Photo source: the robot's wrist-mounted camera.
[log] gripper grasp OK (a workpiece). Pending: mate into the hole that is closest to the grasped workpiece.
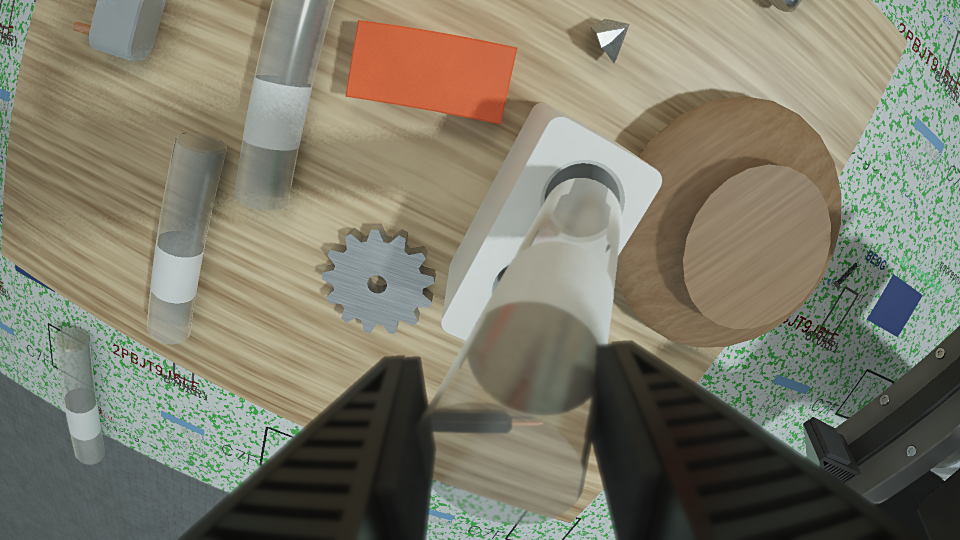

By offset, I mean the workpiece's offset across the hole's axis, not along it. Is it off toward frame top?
No
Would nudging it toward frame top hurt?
No
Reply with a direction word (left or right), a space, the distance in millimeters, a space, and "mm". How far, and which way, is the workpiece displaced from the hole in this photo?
left 2 mm
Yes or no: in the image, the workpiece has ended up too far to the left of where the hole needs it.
Yes
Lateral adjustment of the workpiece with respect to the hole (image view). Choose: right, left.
Right
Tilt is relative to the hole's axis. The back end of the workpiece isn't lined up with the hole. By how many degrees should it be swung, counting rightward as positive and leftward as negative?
+16°
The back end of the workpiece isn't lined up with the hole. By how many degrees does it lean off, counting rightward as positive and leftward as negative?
-16°
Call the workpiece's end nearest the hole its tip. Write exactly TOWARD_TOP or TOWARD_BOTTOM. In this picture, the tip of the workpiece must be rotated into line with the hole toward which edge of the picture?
TOWARD_BOTTOM
